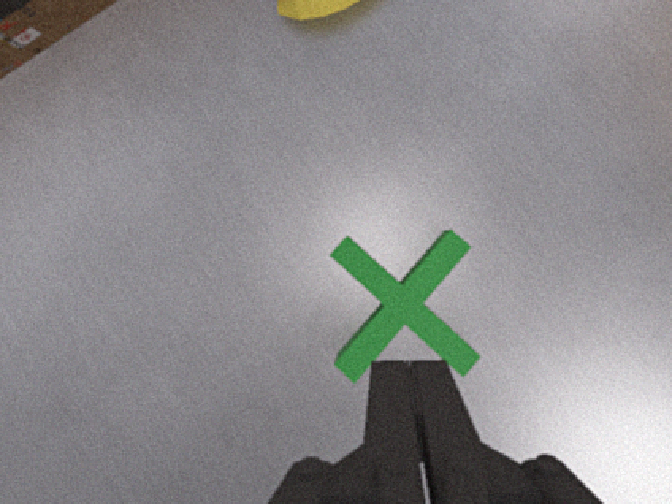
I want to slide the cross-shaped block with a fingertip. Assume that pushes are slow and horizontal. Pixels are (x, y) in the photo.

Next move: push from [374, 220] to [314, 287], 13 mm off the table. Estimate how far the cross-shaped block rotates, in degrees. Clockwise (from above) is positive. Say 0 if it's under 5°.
-40
